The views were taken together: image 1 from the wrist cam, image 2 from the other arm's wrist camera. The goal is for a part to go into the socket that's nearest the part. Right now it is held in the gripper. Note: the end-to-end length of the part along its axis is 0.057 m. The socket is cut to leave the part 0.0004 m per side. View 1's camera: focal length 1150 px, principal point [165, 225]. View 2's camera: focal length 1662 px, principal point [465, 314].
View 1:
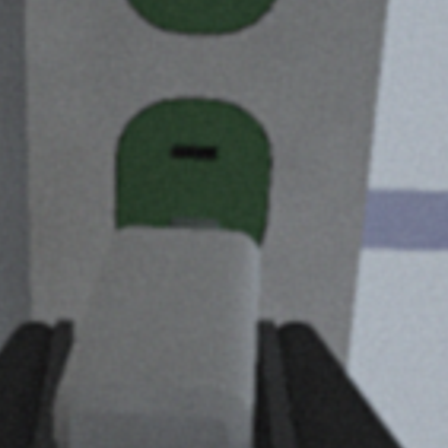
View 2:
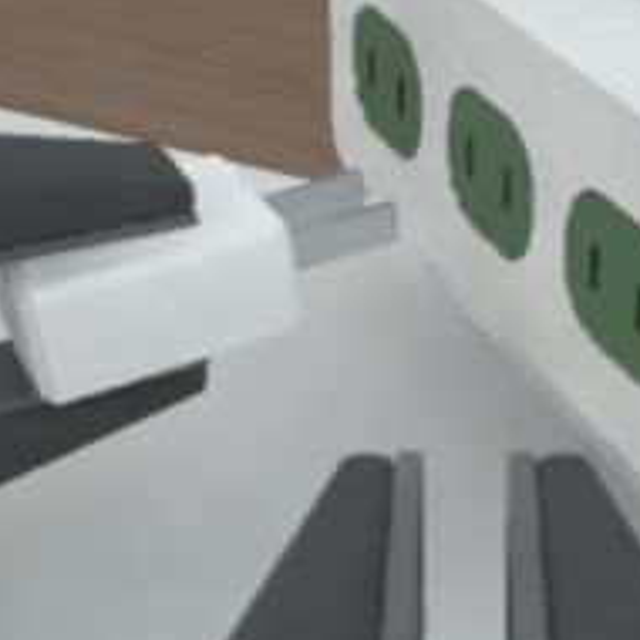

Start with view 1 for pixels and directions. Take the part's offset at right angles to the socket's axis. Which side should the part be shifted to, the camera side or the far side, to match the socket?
The camera side, 3 mm.

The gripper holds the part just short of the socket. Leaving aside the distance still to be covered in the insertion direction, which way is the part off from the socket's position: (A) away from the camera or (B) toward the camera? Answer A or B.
A

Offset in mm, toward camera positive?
-3 mm

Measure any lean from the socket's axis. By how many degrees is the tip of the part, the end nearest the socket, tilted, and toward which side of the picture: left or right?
6° to the right
